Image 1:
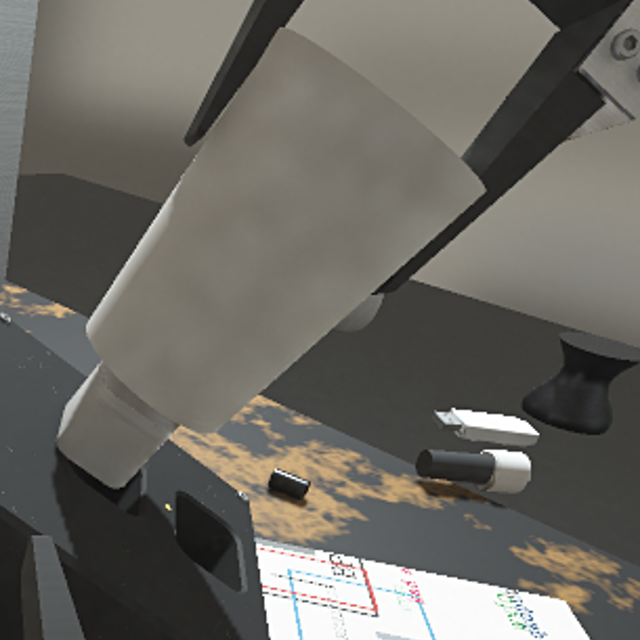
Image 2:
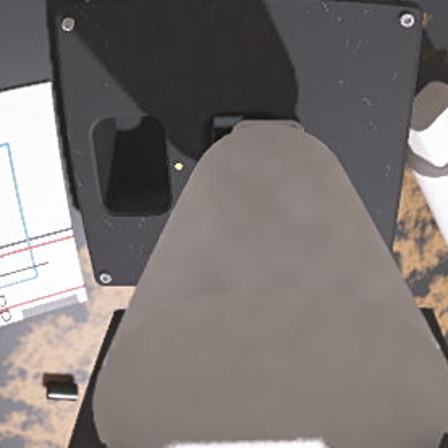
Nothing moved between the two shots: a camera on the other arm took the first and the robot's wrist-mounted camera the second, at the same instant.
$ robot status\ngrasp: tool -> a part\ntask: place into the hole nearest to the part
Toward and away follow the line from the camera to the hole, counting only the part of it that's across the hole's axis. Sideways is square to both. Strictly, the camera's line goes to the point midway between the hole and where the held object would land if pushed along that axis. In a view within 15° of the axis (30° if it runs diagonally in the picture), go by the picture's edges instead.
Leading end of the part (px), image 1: (90, 447)
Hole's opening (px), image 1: (109, 465)
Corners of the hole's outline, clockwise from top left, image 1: (81, 416), (145, 463), (141, 521), (68, 468)
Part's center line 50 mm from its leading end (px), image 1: (216, 300)
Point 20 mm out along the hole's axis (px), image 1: (158, 414)
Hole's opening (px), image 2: (244, 164)
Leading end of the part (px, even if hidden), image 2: (268, 166)
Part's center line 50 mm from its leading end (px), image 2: (269, 255)
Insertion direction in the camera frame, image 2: [-0.08, -0.59, 0.80]
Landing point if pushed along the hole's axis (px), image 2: (268, 165)
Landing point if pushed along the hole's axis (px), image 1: (88, 450)

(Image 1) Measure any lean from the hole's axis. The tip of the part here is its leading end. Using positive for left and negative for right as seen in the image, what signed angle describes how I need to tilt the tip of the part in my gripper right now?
1.5°

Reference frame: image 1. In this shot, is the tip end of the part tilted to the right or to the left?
It's tilted to the right.

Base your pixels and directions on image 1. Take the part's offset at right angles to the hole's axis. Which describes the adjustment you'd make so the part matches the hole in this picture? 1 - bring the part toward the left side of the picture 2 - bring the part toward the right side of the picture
2

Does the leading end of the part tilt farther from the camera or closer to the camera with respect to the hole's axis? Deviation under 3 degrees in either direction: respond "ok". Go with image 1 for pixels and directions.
ok

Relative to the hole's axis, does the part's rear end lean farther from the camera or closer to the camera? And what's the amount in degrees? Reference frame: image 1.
Farther, 1.4 degrees

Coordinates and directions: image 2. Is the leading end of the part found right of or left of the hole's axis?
Right

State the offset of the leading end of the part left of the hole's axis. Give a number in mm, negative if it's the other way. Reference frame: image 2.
-7.4
